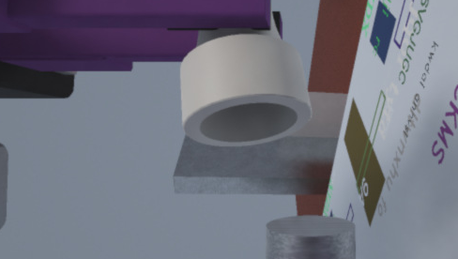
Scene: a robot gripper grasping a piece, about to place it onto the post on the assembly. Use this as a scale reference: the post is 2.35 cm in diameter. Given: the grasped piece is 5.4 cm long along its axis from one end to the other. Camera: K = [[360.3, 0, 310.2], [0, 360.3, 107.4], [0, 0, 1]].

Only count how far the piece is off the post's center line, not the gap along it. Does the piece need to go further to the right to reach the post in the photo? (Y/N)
Y
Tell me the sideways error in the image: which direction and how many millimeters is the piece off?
Left, 16.2 mm
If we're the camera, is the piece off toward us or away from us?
toward us
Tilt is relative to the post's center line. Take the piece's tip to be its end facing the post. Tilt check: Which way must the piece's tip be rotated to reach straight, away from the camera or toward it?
The tip must be rotated 19.6° away from the camera.
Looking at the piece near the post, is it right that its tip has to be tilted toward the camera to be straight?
No
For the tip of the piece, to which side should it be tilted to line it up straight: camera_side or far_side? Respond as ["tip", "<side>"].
["tip", "far_side"]
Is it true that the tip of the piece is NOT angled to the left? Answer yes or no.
yes
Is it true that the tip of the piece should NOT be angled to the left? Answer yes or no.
no
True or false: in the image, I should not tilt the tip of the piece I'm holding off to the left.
False
